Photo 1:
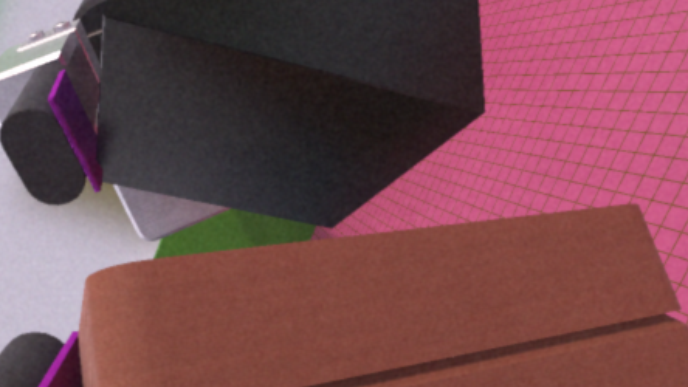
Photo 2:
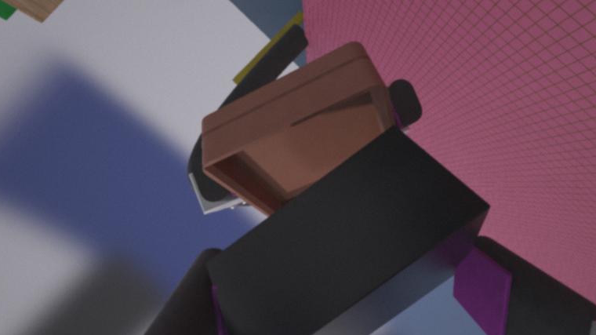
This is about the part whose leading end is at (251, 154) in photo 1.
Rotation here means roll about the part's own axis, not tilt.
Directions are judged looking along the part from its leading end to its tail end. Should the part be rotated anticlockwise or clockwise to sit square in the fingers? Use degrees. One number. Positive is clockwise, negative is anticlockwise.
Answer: -23
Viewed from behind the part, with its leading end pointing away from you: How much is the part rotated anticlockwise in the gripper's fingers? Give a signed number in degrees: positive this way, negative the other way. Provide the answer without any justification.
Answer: 23
